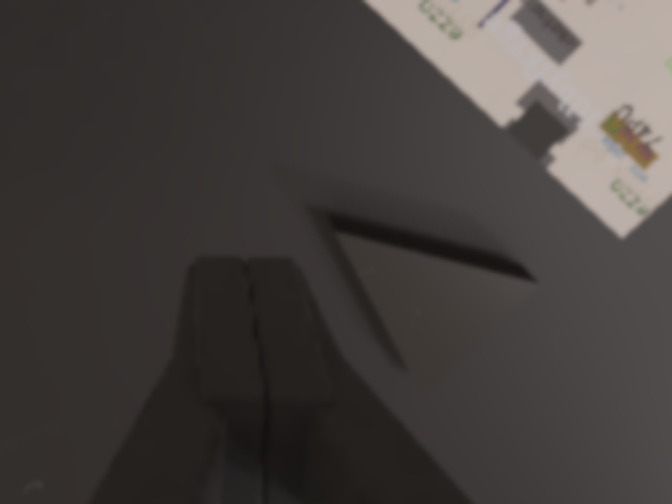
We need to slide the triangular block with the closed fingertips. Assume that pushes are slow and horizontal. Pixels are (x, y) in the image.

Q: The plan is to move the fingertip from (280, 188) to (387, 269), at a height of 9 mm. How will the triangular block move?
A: It slides along with almost no turn.
